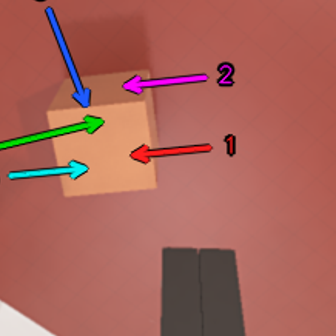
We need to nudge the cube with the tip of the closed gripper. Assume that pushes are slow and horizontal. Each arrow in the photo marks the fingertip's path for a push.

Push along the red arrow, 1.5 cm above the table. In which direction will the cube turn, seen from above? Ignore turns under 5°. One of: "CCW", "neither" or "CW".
CW

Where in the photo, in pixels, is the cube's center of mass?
(108, 130)

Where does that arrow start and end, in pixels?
From (209, 147) to (133, 155)
